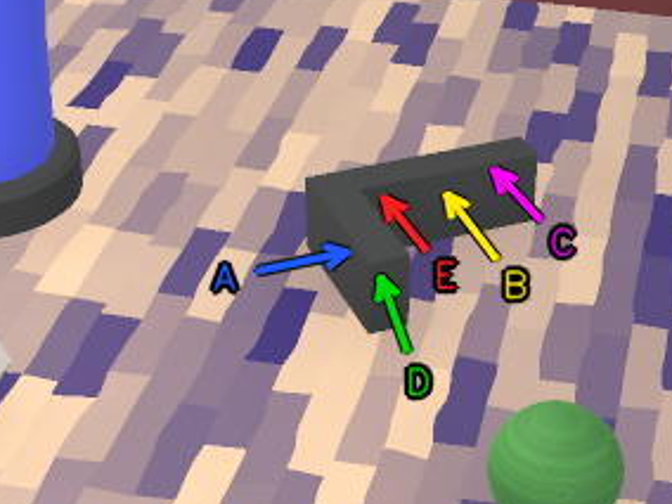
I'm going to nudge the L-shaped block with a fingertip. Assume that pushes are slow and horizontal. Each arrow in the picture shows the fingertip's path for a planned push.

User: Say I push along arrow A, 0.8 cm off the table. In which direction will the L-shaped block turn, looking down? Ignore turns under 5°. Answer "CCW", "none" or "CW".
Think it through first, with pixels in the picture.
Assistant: The push goes from [259, 270] to [346, 252].
In the picture, it goes mostly right.
The center of mass is at [402, 219]. Projected to the push's height, it's at [402, 237].
The push's line passes through the center of mass.
Pushing right, through the center of mass, slides it with almost no turn.
Answer: none
